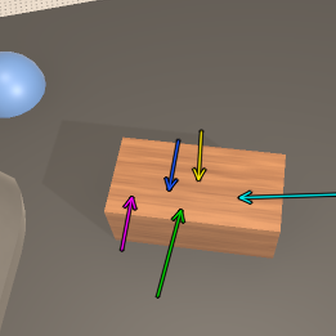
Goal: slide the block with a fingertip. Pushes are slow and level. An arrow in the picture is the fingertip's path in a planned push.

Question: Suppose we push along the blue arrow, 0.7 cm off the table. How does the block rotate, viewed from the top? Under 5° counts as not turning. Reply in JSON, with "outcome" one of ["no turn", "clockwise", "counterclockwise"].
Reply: {"outcome": "counterclockwise"}
